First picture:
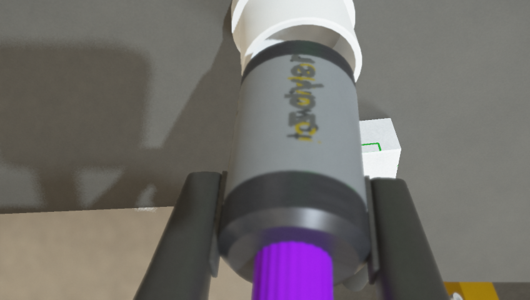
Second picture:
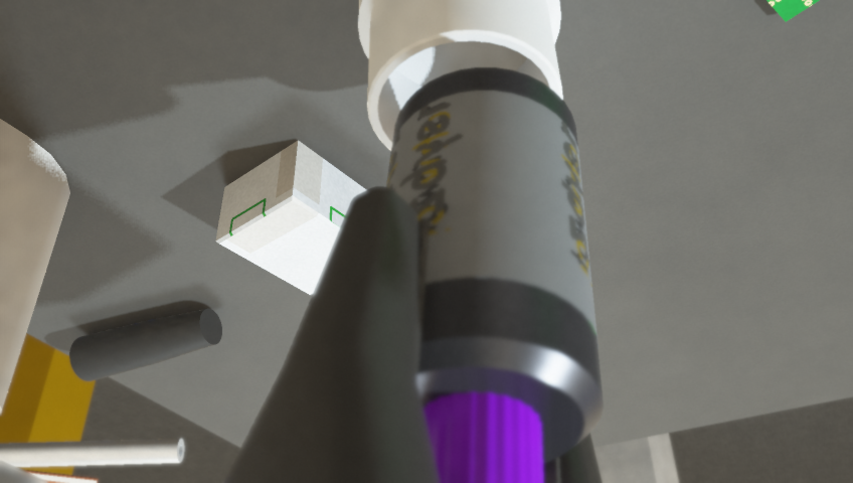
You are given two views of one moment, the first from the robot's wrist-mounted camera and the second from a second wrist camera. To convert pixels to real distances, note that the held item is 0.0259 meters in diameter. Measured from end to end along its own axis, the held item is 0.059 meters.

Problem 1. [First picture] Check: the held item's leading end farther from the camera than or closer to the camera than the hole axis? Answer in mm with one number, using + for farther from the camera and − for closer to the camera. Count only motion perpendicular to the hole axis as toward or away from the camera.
-5
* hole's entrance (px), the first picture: (301, 70)
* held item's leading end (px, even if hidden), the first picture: (297, 81)
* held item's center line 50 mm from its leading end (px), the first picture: (292, 281)
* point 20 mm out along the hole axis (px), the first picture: (312, 127)
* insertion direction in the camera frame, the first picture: [-0.07, -0.73, 0.68]
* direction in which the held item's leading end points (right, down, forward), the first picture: [0.06, -0.74, 0.67]
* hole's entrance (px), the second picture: (464, 110)
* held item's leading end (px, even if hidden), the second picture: (484, 133)
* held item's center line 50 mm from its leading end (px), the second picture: (477, 454)
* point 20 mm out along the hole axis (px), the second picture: (471, 211)
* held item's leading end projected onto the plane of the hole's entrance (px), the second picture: (480, 89)
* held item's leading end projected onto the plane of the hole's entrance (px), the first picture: (293, 57)
